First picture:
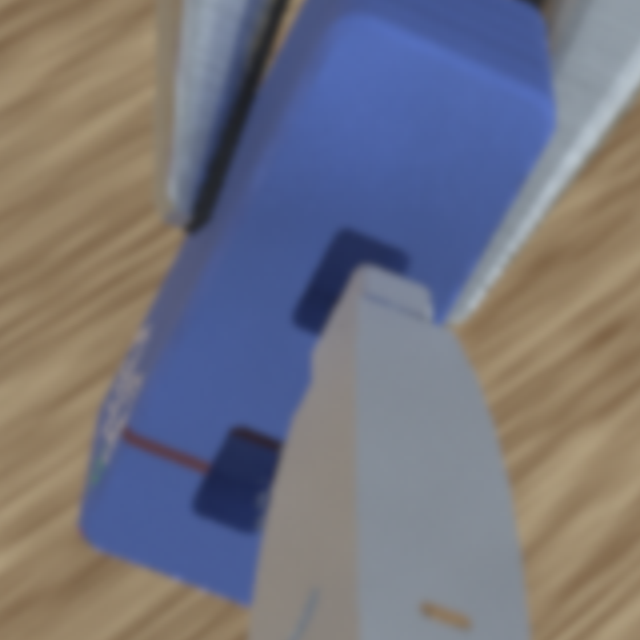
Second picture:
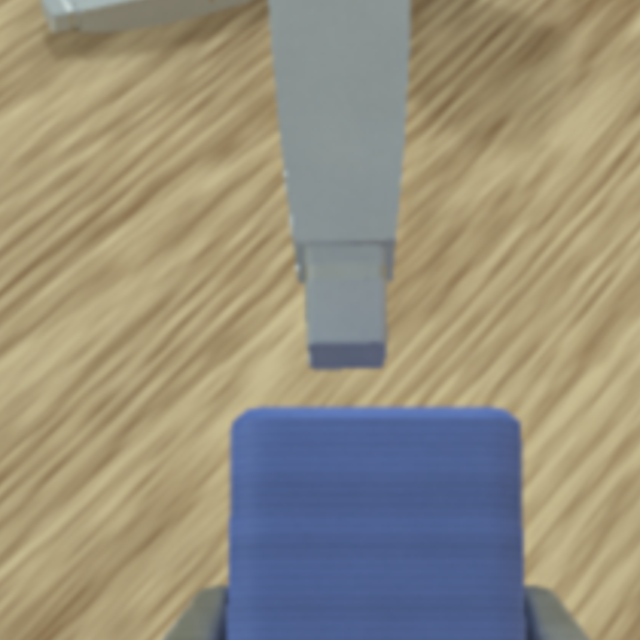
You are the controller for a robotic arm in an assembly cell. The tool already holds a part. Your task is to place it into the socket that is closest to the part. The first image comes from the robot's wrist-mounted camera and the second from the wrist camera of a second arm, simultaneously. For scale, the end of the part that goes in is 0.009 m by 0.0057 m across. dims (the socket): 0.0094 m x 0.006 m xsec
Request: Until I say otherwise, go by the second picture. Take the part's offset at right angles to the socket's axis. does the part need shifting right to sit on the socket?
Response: yes
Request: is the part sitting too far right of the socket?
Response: no
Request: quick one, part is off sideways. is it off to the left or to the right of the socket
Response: to the left
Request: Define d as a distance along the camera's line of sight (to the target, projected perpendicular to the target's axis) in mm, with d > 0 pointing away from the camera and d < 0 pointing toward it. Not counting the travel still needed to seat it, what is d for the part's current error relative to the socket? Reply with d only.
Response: -1.9
